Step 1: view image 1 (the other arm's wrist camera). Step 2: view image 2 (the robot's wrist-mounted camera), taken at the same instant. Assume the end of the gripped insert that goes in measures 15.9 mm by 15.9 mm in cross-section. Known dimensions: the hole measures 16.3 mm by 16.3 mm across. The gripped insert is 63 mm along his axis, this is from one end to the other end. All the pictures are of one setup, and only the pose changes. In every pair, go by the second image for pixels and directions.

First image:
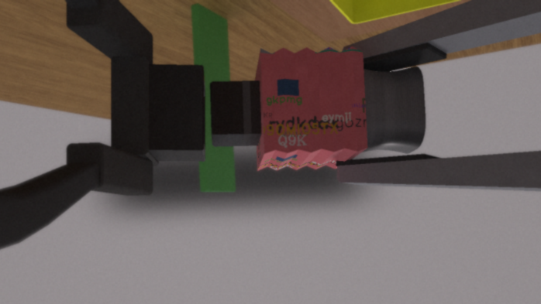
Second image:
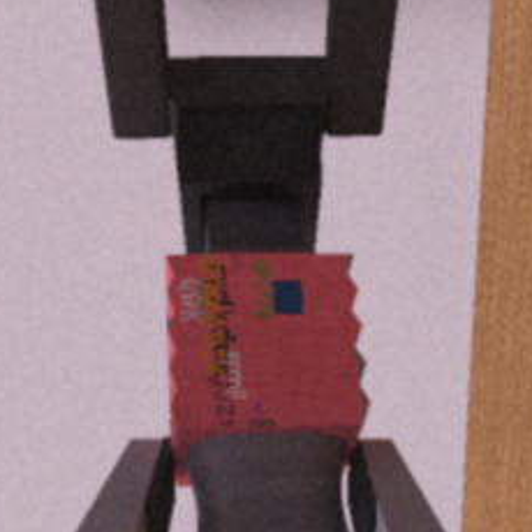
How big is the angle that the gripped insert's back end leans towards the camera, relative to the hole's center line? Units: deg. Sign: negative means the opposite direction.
0.6
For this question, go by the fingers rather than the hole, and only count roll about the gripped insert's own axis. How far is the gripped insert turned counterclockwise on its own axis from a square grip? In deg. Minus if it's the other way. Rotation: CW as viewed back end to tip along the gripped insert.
-4.1
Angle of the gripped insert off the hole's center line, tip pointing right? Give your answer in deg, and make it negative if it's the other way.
-1.8
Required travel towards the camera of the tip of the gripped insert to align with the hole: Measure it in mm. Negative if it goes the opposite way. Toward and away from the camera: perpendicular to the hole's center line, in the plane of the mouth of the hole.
-2.3
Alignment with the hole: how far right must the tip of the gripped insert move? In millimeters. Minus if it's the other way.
0.0
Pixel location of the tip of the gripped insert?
(250, 224)
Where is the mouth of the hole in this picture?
(250, 222)

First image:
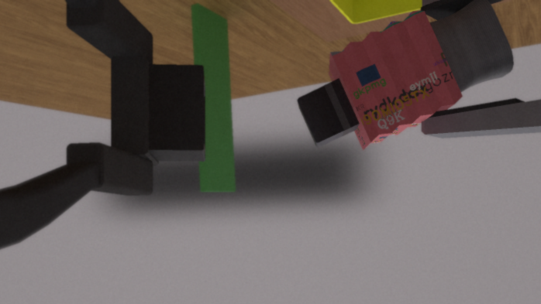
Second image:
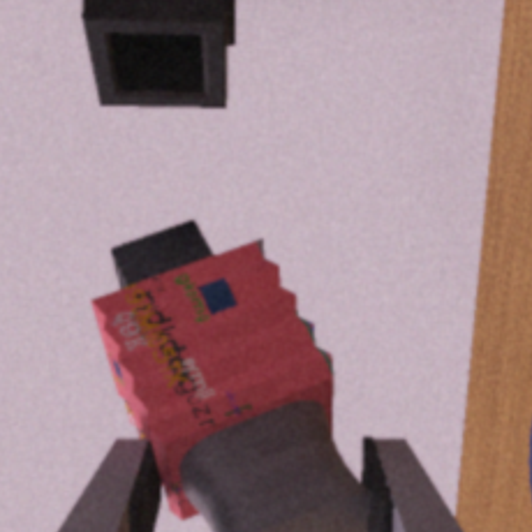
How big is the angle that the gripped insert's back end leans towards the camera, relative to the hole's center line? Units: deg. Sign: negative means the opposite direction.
16.1
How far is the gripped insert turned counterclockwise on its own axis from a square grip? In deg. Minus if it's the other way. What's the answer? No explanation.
2.8
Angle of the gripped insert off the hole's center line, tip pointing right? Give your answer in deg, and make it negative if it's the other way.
-22.2
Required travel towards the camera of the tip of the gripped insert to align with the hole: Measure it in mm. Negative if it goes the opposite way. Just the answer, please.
10.4
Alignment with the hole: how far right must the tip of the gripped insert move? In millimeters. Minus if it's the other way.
-1.2
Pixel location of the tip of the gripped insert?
(157, 261)
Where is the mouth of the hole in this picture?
(158, 67)
